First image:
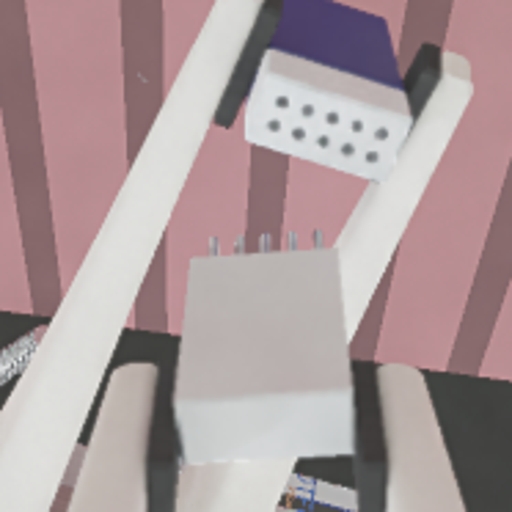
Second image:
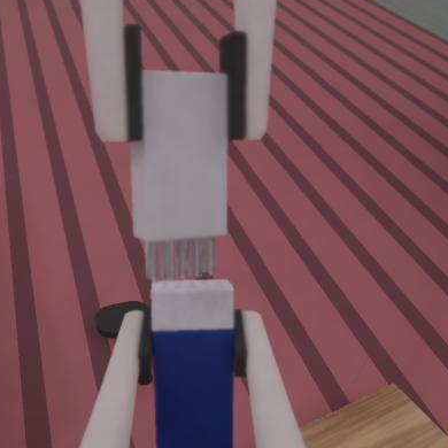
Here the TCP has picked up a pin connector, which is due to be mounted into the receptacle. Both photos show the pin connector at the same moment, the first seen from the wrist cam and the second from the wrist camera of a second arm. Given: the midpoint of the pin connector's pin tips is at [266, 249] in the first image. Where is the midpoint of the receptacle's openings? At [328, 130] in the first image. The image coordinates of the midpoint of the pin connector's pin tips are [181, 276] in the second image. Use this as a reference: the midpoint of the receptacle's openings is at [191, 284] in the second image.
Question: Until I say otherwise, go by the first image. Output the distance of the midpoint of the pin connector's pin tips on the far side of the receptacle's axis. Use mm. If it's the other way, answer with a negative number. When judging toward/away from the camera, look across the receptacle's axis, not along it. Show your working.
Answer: The first image: tip at [266, 249], receptacle at [328, 130]
The second image: tip at [181, 276], receptacle at [191, 284]
Let g be the gap along the axis, d the offset away from the first image's camera, and s the offset to the right in the first image
s ≈ -6.5 mm
In the first image it looks 10.8 mm out along the axis: 0.37 g + 0.93 d + 0.06 s = 10.8
In the second image it looks 1.3 mm out along the axis: 0.97 g - 0.22 d + 0.1 s = 1.3
Solving: g = 4.3 mm, d = 10.3 mm
=> +10.3
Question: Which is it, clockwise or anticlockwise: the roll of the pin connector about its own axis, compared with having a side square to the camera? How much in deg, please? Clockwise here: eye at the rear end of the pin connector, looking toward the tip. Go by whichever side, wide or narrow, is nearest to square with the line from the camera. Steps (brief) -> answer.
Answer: Across its tip, its midline runs from [210, 252] to [323, 245]
Square to the camera, that would run from [210, 248] to [323, 249]
So it's rolled about 5° anticlockwise
=> Anticlockwise, 5°
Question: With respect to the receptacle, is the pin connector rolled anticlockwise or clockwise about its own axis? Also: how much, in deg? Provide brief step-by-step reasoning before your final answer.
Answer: Across its tip, its midline runs from [210, 252] to [323, 245]
Matched to the receptacle, that would run from [212, 232] to [320, 265]
So it's rolled about 23° anticlockwise
=> Anticlockwise, 23°
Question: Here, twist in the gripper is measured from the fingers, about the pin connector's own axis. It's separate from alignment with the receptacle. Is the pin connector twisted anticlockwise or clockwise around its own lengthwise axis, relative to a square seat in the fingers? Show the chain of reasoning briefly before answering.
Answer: Across its tip, its midline runs from [210, 252] to [323, 245]
Square in the fingers, that would run from [210, 248] to [323, 249]
So it's rolled about 5° anticlockwise
=> Anticlockwise
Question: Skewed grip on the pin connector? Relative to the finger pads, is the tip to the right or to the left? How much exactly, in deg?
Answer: 0°
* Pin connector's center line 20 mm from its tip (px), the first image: [266, 354]
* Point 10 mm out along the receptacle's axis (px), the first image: [332, 171]
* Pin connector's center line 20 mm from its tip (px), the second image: [178, 150]
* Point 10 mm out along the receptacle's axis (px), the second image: [191, 231]
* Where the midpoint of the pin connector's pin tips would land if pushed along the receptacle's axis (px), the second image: [181, 302]
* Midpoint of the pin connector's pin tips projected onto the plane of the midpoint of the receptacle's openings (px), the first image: [267, 229]
